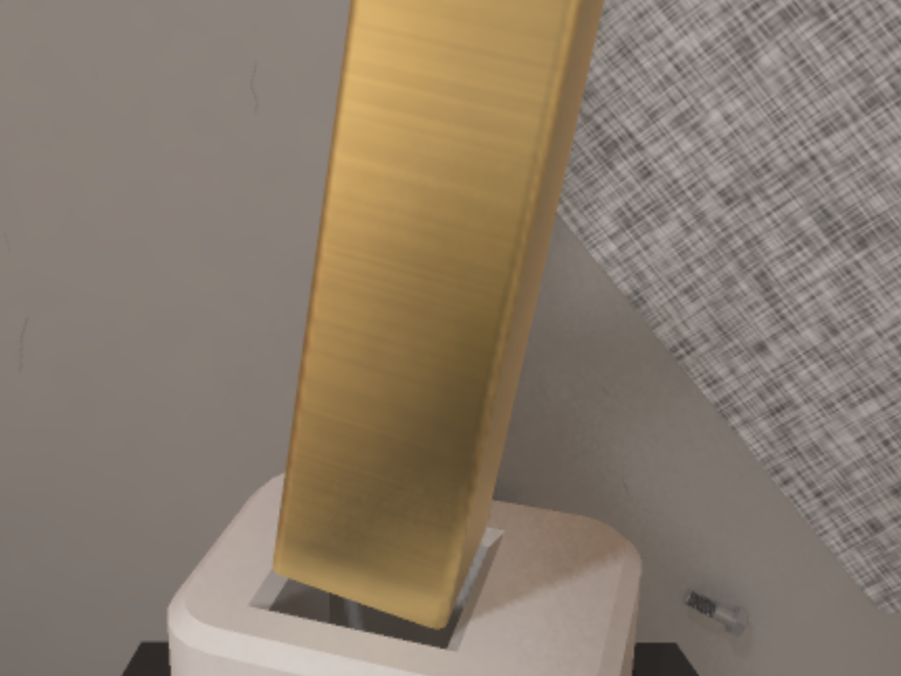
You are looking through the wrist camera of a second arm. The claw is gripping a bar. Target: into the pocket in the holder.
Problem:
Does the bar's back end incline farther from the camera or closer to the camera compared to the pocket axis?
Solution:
Closer

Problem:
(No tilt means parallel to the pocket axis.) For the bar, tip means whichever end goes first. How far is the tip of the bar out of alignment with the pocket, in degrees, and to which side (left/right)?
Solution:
8 degrees, left

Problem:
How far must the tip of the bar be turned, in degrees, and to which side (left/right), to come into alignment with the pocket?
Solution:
8 degrees, right

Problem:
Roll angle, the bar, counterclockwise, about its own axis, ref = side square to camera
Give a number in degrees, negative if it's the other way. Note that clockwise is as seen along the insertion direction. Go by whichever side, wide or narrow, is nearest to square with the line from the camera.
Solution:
-11

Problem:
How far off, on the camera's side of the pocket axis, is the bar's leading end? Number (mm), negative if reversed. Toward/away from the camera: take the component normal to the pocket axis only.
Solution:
0.0

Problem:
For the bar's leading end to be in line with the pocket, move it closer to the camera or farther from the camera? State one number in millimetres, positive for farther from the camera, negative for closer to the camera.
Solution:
0.0
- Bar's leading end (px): [382, 547]
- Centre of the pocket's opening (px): [382, 566]
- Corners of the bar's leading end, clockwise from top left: [329, 475], [487, 526], [443, 632], [267, 570]
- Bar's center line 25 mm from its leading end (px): [417, 358]
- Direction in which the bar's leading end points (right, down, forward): [-0.13, 0.90, 0.41]
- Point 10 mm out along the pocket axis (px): [382, 490]
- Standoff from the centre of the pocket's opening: 2.6 mm
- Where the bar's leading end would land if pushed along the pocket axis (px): [381, 566]
